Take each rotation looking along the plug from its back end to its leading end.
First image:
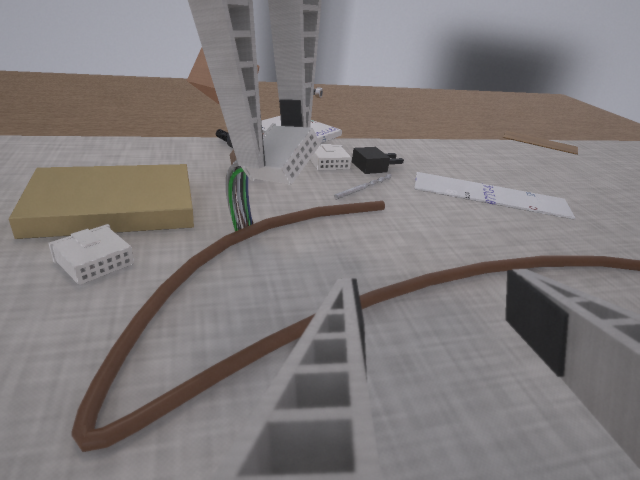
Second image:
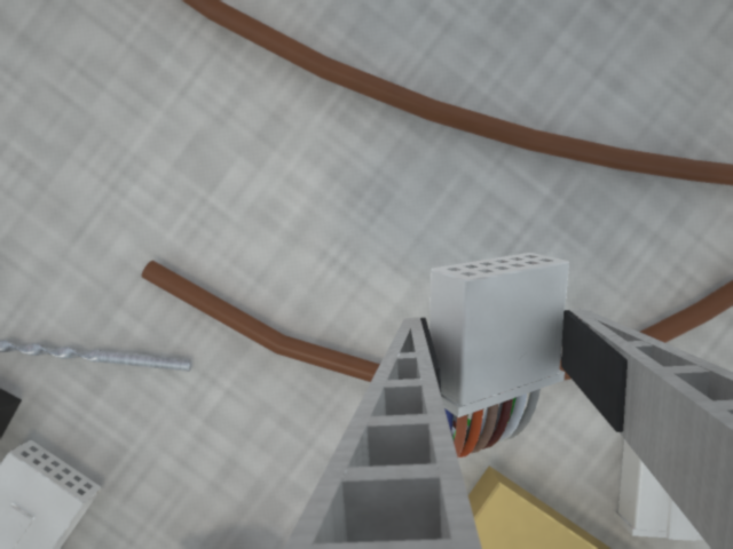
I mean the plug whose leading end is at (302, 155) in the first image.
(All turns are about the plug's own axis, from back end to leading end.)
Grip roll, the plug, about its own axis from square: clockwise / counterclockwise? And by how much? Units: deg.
Clockwise, 32 degrees
